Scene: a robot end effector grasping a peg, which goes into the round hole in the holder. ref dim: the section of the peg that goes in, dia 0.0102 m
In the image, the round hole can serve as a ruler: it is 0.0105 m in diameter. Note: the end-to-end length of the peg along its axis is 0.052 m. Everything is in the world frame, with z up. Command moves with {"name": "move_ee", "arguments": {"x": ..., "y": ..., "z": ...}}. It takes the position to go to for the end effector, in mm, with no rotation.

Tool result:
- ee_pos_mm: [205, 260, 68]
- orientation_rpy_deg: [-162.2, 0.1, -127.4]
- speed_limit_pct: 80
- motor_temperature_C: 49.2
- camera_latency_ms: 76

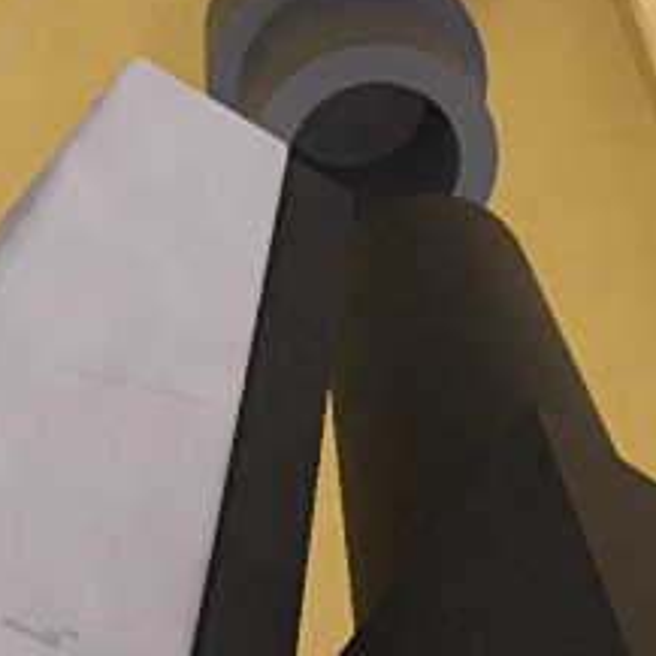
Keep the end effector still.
{"name": "move_ee", "arguments": {"x": 205, "y": 260, "z": 68}}
